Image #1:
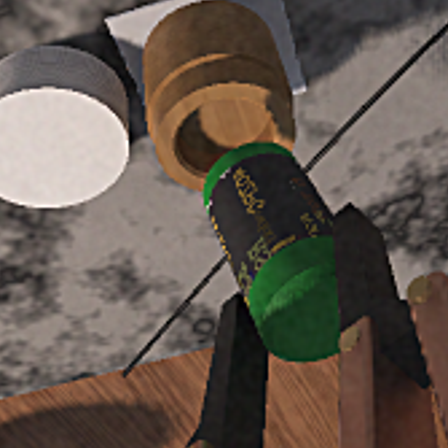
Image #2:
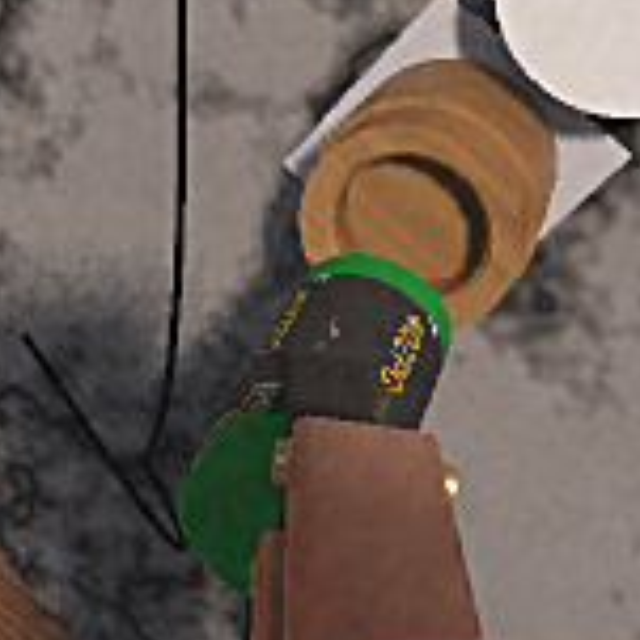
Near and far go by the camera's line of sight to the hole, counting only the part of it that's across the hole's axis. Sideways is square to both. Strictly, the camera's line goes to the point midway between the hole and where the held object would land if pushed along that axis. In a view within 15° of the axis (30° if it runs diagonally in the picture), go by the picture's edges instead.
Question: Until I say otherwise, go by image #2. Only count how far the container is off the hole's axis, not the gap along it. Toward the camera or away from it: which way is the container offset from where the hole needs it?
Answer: Away
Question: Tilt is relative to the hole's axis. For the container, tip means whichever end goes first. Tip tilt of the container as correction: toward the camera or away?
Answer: As correction, the tip should be tilted 11° away from the camera.
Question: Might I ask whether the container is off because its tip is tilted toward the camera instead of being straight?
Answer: Yes
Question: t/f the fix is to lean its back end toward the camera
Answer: true
